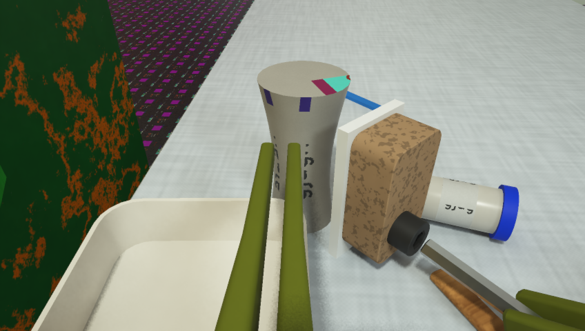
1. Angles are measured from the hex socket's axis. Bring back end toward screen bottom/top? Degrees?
Toward screen top, 5°

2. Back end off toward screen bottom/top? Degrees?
Toward screen bottom, 5°

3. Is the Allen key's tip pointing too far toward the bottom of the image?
No

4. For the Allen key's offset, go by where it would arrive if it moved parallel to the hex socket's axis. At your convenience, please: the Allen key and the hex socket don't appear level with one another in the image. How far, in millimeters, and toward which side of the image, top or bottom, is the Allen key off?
Toward the bottom, 1.1 mm

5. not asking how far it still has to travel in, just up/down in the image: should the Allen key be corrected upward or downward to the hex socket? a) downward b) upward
b

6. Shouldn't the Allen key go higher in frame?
Yes

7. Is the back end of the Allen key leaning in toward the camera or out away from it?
away

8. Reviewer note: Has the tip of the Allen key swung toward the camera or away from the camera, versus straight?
The tip has swung 5° toward the camera.

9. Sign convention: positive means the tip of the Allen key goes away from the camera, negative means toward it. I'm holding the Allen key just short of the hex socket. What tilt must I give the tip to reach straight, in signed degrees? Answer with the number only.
5
